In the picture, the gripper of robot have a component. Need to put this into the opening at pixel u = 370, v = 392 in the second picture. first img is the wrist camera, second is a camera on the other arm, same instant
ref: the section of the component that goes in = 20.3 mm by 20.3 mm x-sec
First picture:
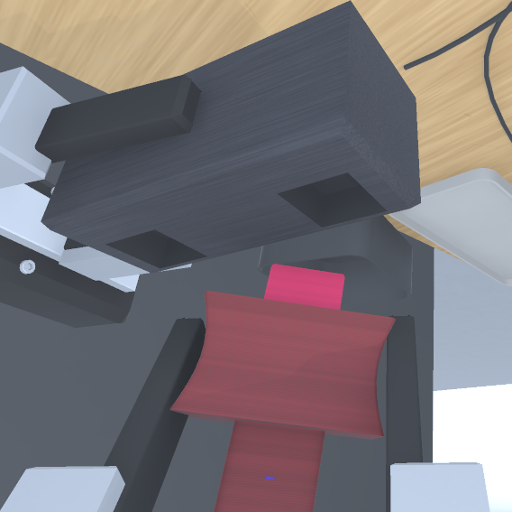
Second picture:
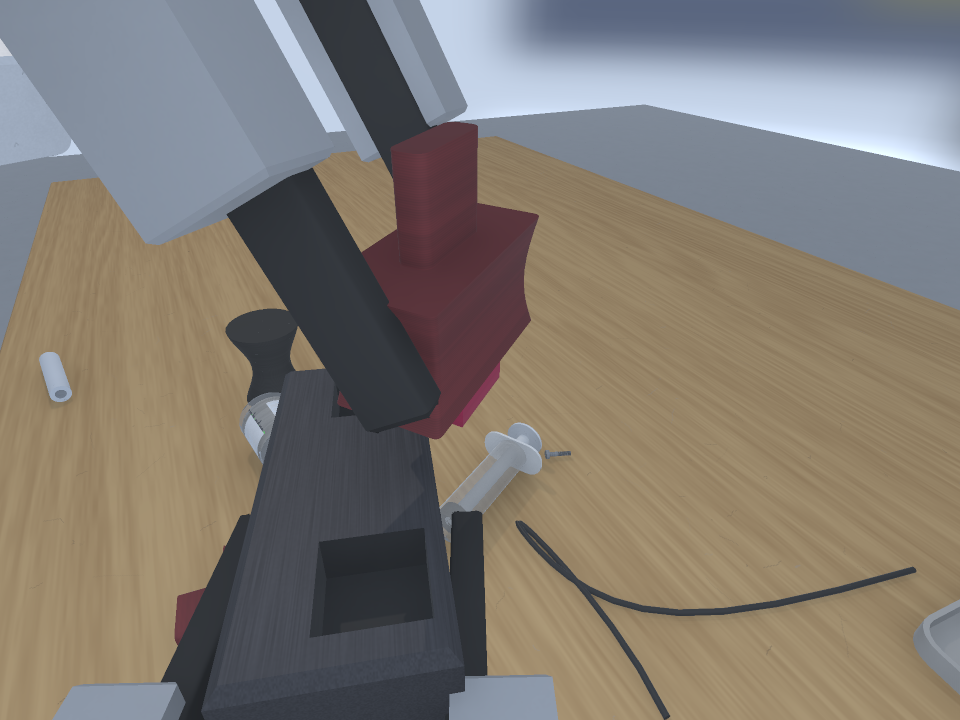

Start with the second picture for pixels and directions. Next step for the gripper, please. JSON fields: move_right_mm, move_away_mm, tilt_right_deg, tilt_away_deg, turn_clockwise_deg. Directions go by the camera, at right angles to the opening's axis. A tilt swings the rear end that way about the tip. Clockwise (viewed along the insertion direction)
{"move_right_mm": -19.4, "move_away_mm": 19.7, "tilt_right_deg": 0, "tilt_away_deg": 7, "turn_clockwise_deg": -36}

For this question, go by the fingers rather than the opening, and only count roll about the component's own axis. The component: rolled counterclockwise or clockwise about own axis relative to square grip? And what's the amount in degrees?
10° clockwise

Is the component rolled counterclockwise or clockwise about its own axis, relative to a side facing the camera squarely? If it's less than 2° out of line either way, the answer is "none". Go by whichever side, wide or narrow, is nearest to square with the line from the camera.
clockwise
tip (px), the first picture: (308, 279)
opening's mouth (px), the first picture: (333, 202)
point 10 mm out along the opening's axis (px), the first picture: (331, 237)
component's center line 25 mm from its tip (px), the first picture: (291, 369)
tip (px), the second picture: (445, 391)
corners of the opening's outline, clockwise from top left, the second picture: (335, 377), (405, 371), (410, 409), (331, 417)
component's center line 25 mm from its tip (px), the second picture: (442, 304)
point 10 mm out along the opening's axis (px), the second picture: (367, 362)
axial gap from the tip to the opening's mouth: 10.9 mm
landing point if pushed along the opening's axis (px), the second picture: (446, 427)
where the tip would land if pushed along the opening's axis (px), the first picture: (311, 246)
